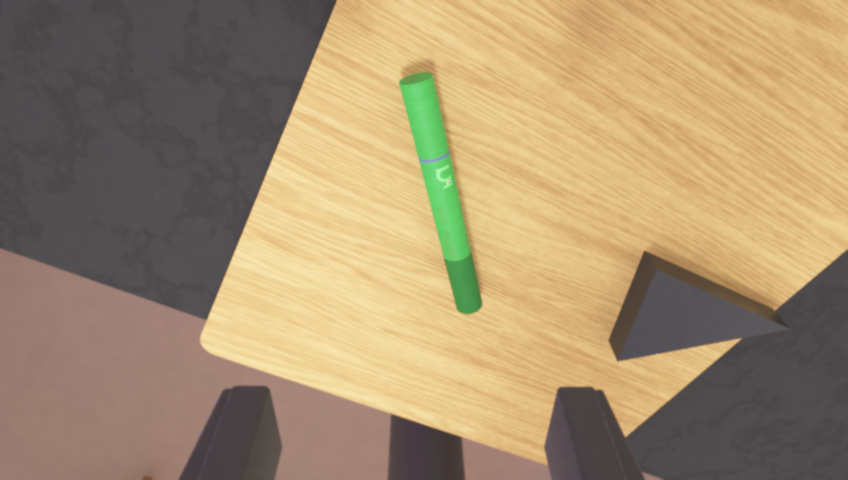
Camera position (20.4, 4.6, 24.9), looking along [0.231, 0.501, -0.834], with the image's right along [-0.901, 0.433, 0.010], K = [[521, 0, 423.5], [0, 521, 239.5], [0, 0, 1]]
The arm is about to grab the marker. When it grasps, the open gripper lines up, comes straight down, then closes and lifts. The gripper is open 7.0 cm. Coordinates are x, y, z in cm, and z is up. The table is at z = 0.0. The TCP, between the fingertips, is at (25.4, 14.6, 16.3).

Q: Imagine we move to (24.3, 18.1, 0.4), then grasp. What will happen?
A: It's held firmly, and lifts cleanly.

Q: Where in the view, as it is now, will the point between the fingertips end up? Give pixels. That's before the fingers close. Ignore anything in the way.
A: (462, 203)

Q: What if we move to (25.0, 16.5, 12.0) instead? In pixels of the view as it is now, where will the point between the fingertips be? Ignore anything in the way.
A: (450, 343)

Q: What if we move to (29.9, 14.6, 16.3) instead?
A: (267, 465)
